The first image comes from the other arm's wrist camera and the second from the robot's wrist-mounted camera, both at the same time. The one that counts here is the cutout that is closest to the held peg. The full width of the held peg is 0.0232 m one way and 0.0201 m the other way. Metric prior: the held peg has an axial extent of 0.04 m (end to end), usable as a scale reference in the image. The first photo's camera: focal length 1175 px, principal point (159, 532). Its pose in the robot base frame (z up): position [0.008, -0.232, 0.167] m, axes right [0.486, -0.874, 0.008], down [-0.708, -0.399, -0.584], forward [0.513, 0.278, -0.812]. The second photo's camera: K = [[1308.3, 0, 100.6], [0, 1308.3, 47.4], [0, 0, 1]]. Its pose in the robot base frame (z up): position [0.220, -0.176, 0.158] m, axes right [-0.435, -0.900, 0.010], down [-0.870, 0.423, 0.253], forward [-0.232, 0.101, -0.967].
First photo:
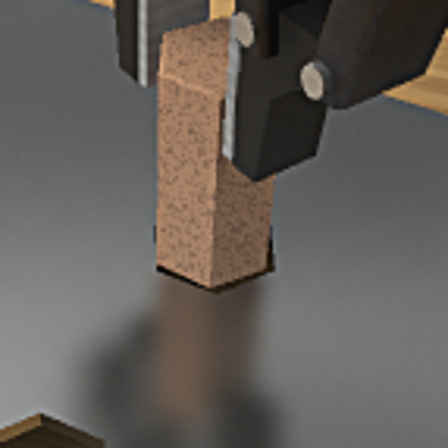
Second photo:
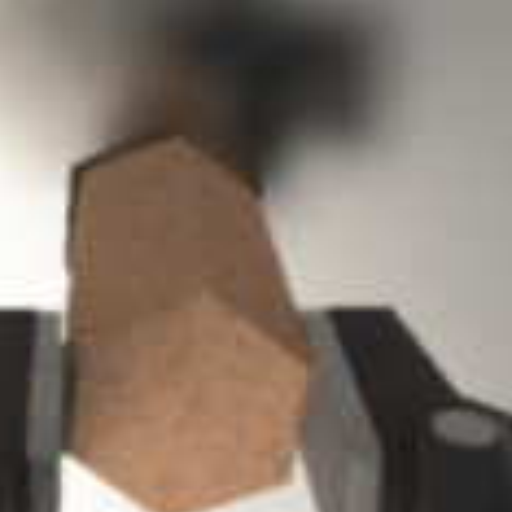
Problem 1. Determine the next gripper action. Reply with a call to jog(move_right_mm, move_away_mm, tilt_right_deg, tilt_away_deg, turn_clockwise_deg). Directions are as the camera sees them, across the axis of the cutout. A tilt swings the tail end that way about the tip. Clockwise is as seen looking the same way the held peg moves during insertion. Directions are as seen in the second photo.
jog(0.1, -0.5, 0, 0, -5)
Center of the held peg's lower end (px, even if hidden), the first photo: (212, 248)
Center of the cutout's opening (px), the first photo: (214, 247)
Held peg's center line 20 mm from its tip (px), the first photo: (217, 158)
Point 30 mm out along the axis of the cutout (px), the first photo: (222, 108)
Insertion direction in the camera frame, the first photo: [-0.01, 0.58, 0.81]
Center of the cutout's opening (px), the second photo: (162, 224)
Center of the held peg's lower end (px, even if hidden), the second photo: (161, 229)
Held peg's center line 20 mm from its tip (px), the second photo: (173, 307)
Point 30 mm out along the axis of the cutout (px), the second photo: (180, 349)
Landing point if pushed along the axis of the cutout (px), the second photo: (161, 228)
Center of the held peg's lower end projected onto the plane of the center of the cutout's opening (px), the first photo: (212, 248)
